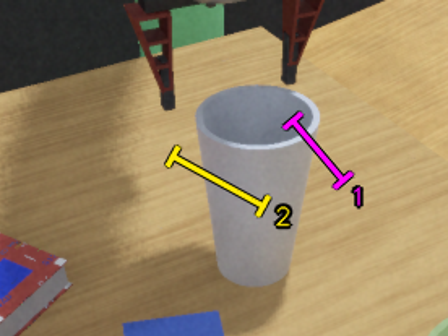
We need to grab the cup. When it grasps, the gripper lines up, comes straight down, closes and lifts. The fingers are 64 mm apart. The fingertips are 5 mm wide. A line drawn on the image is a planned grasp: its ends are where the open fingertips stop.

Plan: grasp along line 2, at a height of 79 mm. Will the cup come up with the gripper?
No.
